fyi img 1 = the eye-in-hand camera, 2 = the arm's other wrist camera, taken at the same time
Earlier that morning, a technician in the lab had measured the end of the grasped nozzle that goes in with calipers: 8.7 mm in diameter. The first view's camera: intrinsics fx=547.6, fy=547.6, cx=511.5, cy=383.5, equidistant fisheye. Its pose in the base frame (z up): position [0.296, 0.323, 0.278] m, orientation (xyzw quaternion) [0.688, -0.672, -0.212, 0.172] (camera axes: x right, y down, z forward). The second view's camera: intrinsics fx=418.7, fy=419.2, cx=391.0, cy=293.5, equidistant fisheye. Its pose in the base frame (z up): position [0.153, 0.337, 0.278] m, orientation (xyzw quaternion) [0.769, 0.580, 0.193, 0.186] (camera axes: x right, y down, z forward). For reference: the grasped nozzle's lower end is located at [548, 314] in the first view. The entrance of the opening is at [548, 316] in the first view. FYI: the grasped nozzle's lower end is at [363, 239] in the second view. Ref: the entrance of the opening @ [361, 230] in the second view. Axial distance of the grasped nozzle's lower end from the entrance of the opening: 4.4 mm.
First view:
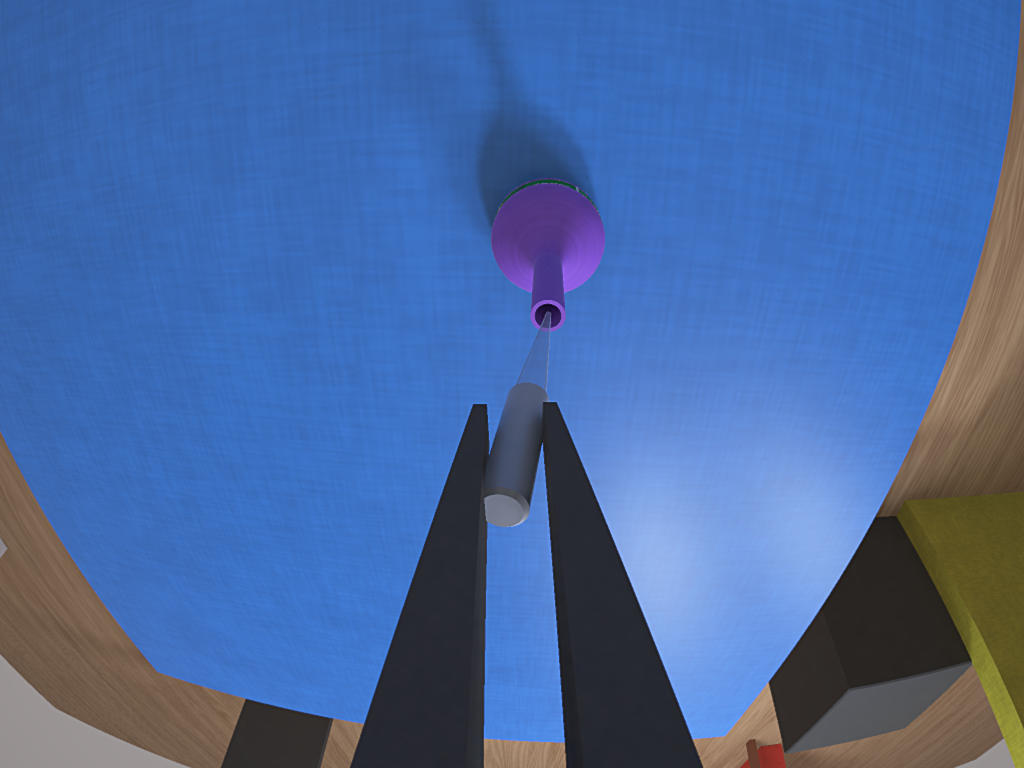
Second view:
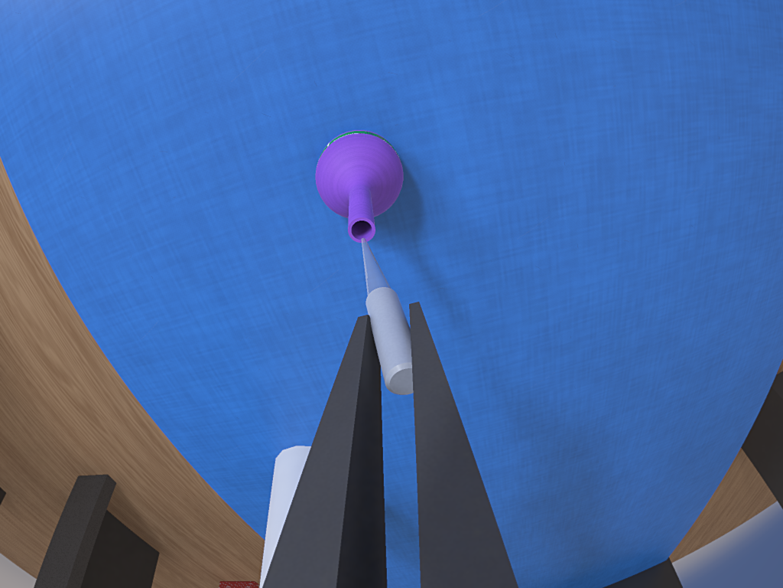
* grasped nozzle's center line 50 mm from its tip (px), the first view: [529, 394]
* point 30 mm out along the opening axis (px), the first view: [547, 358]
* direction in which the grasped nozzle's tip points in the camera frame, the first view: [0.15, -0.51, 0.84]
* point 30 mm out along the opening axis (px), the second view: [363, 260]
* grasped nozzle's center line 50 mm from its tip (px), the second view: [381, 297]
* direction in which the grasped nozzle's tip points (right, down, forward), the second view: [-0.17, -0.49, 0.86]
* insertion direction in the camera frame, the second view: [-0.08, -0.51, 0.86]
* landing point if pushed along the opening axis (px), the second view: [363, 235]
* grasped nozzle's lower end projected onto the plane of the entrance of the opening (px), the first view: [548, 308]

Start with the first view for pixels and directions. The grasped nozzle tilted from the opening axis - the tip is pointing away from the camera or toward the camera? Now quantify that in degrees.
away, 0.4°

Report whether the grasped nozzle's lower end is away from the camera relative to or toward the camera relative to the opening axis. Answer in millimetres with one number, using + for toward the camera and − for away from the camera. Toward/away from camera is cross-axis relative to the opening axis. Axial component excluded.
2.7

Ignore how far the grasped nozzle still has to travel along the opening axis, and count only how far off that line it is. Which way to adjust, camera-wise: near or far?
Far.

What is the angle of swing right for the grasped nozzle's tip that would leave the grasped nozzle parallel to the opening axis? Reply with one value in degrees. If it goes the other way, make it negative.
-5.4

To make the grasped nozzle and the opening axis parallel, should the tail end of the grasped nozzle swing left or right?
right

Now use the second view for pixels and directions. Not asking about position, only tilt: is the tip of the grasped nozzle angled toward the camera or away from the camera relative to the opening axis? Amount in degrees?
away, 1.1°

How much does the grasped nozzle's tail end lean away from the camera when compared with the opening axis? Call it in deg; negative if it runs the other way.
-1.1

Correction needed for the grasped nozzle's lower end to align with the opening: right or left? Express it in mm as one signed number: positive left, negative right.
0.6

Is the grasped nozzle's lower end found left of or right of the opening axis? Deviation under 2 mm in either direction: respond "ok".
ok
